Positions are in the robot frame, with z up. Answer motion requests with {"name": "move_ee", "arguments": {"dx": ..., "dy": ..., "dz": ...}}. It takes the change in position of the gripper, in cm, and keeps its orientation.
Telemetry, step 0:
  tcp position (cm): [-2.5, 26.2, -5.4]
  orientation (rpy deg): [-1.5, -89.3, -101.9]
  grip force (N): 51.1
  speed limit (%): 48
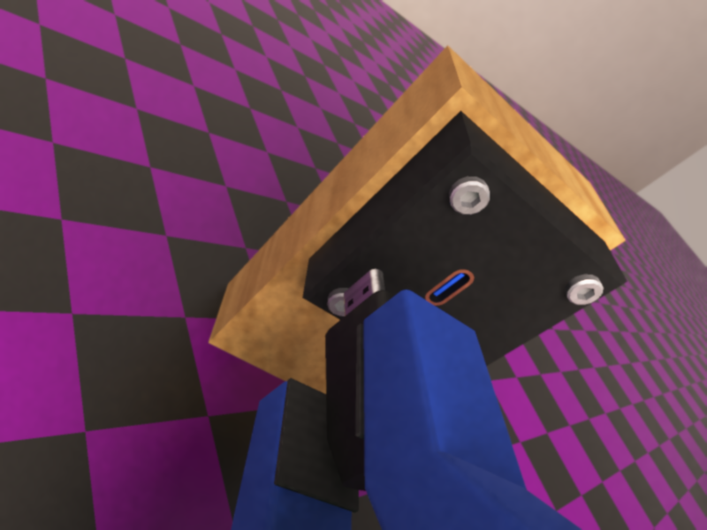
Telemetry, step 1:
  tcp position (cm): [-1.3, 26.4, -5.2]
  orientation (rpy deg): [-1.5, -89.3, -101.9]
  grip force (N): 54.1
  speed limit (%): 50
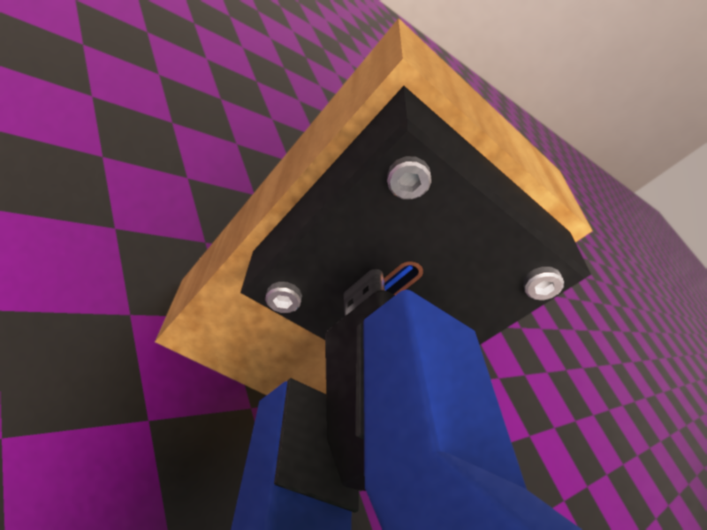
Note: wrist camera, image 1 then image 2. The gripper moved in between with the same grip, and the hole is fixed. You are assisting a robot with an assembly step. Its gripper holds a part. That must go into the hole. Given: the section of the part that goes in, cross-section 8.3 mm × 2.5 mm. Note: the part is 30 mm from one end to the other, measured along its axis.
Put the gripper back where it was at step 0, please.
{"name": "move_ee", "arguments": {"dx": -1.2, "dy": -0.2, "dz": -0.2}}
